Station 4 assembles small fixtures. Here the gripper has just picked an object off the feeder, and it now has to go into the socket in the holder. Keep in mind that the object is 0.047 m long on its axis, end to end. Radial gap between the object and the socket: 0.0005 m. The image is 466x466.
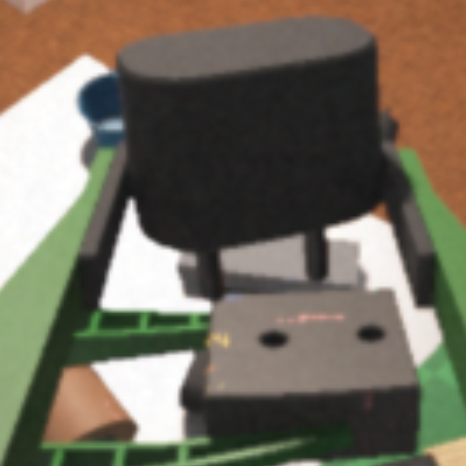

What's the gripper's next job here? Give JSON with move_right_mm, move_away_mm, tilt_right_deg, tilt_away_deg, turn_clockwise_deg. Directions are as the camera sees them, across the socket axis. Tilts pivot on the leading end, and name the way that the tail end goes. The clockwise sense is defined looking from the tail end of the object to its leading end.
{"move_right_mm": 10.1, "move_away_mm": 12.0, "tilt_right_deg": 2, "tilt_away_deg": 0, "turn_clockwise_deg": 15}
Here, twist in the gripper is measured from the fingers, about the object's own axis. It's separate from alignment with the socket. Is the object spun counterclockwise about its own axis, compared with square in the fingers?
Yes
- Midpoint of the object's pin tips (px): (266, 287)
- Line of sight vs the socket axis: 53.1 degrees
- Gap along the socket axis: 21 mm
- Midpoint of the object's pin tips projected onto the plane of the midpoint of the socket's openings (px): (270, 374)
